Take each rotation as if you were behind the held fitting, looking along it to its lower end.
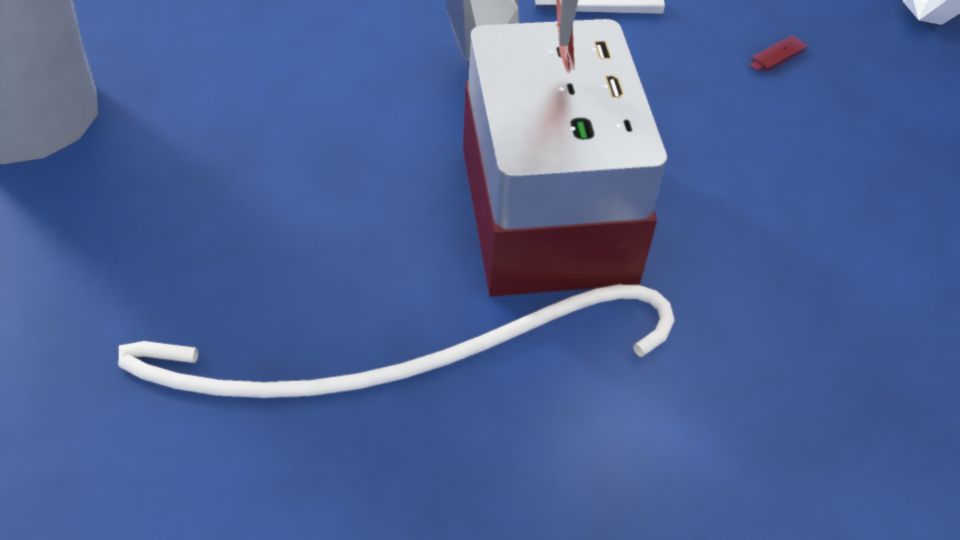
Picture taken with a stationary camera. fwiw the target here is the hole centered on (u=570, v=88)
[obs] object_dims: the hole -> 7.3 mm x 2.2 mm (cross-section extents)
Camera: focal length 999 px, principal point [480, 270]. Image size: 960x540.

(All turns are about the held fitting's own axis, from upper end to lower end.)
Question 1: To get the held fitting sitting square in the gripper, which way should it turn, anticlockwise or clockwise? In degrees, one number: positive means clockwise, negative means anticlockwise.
+16

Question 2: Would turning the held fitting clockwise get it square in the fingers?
Yes
